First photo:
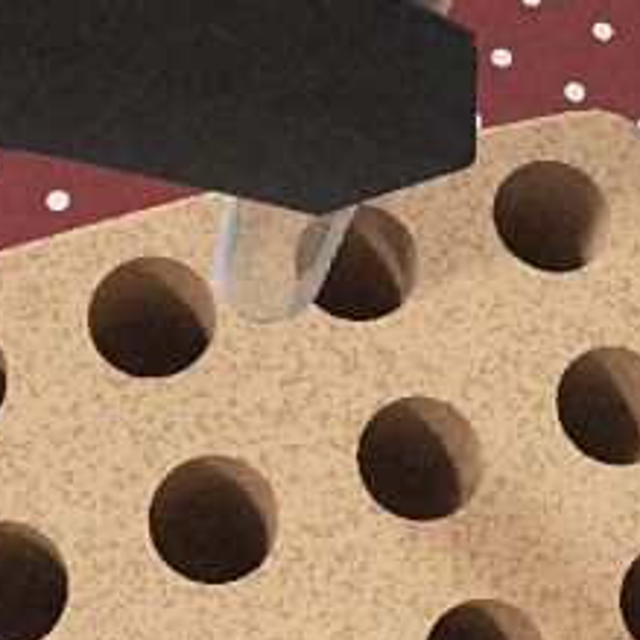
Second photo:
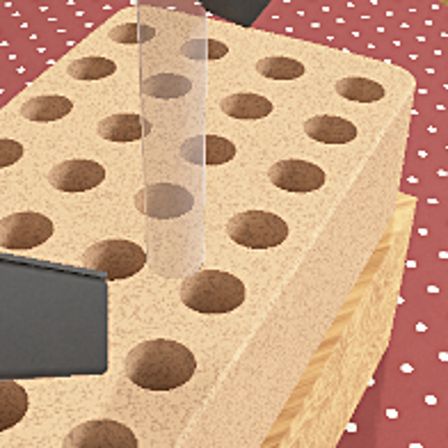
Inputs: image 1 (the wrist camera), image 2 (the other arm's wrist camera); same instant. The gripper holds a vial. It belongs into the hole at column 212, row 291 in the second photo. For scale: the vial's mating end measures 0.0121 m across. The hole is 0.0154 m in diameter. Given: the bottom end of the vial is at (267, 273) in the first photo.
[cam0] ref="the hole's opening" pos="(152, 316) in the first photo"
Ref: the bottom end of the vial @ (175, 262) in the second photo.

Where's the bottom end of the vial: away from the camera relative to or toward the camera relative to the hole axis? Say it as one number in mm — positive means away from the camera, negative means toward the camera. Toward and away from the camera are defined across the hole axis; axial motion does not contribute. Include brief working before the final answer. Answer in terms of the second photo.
The second photo: tip at (175, 262), hole at (212, 291)
The first photo: tip at (267, 273), hole at (152, 316)
Let g be the gap along the axis, d the offset away from the second photo's camera, and s the offset to the right in the second photo
s ≈ -8.0 mm
In the second photo it looks 6.0 mm out along the axis: 0.74 g + 0.67 d + 0.02 s = 6.0
In the first photo it looks 5.6 mm out along the axis: 0.29 g - 0.69 d + 0.66 s = 5.6
Solving: g = 16.4 mm, d = -8.9 mm
Final answer: -8.9
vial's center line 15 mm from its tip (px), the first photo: (282, 226)
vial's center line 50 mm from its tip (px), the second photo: (172, 52)
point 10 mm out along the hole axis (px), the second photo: (213, 258)
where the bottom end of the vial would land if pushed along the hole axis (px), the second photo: (176, 318)
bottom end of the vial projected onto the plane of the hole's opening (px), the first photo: (253, 315)

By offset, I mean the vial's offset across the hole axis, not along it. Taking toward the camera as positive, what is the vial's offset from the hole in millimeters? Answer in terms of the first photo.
-2.2 mm

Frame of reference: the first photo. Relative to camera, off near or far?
Far
